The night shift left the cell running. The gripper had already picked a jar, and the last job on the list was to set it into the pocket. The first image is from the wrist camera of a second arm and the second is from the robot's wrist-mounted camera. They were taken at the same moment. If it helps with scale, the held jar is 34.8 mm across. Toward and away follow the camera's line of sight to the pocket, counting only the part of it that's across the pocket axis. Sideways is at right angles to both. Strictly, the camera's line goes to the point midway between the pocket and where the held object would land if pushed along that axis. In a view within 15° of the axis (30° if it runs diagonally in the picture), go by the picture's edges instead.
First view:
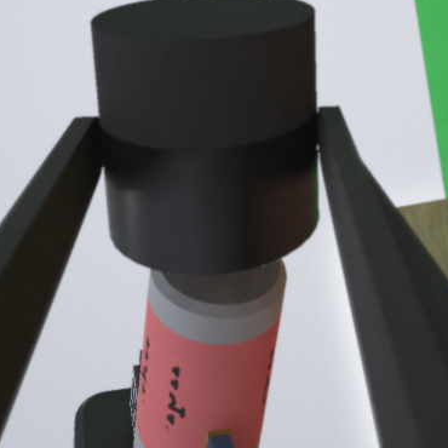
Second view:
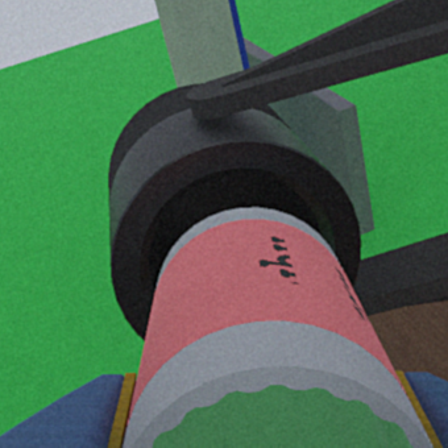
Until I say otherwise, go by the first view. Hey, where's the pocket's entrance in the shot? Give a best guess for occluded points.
(215, 215)
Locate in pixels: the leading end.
(220, 261)
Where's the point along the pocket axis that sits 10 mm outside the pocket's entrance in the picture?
(217, 252)
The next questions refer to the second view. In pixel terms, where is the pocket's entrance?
(238, 262)
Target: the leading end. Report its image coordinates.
(250, 295)
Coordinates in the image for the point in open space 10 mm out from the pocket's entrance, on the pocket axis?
(248, 285)
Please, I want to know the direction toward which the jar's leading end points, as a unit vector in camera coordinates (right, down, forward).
[0.01, -0.16, 0.99]
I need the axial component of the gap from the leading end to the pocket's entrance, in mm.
12.6
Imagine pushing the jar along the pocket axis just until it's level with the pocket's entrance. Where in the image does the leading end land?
(238, 264)
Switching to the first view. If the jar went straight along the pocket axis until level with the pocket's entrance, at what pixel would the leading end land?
(217, 215)
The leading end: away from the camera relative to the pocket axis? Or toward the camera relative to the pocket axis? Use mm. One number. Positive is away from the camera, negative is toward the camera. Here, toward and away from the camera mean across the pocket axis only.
0.2
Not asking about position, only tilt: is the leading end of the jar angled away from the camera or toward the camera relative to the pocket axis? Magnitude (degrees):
6.8° toward
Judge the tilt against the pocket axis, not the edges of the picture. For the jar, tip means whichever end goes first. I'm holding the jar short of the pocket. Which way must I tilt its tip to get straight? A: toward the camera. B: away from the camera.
B
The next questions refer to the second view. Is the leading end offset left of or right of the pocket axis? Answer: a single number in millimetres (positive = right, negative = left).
-0.3
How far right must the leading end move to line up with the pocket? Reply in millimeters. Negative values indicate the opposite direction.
0.3
